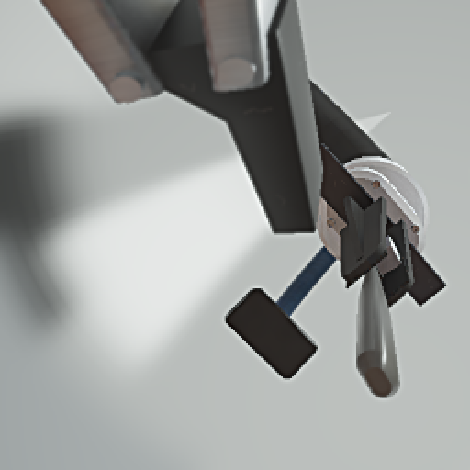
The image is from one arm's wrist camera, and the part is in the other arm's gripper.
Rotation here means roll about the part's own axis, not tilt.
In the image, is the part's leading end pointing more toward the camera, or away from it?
Toward
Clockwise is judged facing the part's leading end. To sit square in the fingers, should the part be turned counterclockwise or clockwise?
Counterclockwise
